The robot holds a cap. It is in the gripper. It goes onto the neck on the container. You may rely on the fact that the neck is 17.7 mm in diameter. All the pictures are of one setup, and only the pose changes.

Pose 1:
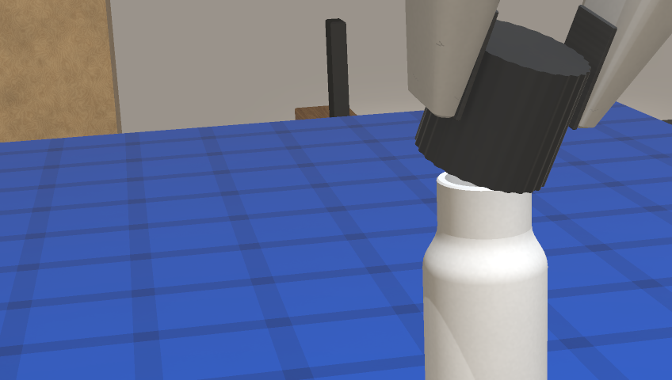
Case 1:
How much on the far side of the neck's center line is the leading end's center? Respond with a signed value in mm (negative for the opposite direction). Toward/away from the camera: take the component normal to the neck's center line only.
-5.4

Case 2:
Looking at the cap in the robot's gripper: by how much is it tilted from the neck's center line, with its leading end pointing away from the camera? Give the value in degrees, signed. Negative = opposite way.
9

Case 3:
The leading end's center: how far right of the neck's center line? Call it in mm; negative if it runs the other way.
-0.6
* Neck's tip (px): x=483, y=176

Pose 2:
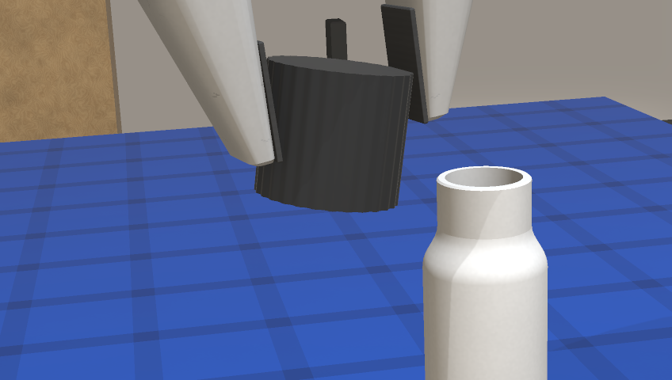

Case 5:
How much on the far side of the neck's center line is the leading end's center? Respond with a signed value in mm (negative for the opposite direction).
-18.4

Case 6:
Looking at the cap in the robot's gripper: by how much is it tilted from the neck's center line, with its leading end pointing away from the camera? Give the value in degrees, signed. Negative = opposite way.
-4

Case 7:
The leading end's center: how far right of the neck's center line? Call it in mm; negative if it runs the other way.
-28.3
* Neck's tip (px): x=483, y=176

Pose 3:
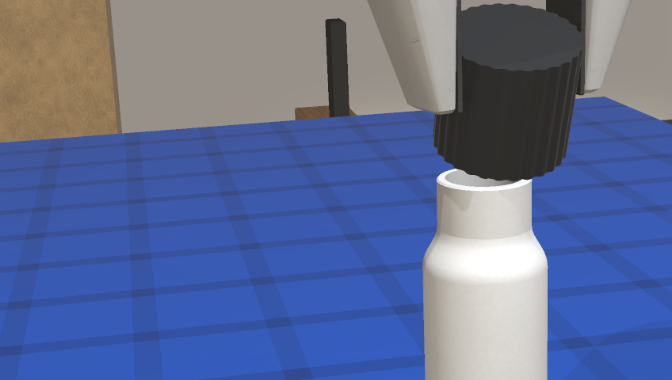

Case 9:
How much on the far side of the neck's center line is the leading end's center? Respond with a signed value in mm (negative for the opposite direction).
2.2

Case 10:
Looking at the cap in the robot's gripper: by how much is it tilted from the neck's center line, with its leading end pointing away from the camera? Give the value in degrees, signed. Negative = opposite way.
21

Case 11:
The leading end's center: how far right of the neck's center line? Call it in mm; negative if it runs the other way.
3.0
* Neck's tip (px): x=483, y=176

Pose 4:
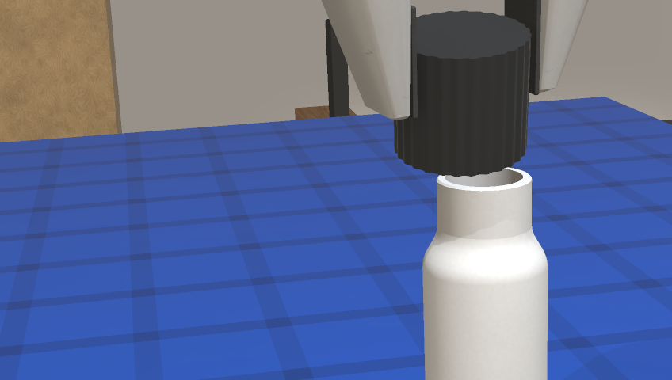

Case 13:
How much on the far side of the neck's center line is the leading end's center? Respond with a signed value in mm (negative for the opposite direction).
3.4

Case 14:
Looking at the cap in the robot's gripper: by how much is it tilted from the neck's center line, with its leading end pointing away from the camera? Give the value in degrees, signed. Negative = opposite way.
13

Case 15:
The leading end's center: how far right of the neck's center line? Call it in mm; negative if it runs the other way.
-4.4
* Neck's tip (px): x=483, y=176

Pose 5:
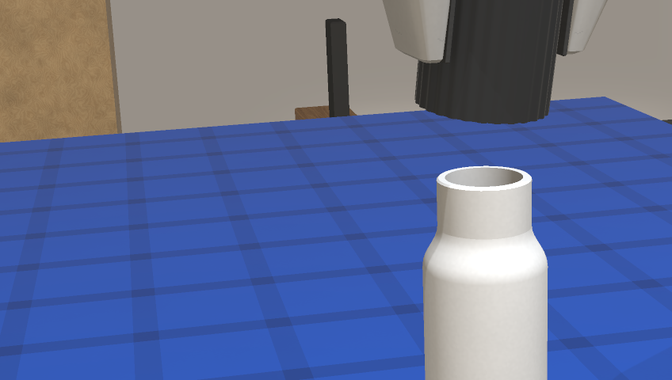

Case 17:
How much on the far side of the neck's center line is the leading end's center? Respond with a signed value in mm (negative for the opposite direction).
2.5

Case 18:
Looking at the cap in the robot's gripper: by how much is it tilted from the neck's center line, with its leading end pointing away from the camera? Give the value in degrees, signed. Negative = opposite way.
4

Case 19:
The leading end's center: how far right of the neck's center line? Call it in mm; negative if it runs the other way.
-0.3
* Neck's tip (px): x=483, y=176

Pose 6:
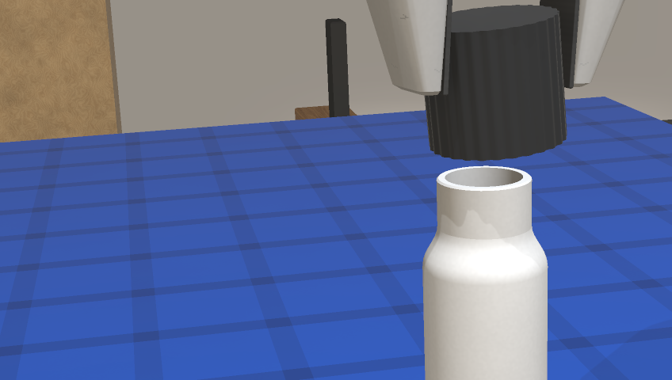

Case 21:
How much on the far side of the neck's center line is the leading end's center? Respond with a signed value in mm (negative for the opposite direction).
-3.1

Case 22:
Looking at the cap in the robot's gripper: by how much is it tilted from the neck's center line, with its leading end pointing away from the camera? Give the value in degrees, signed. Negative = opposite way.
3

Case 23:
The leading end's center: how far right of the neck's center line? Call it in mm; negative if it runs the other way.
2.6
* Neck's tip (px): x=483, y=176
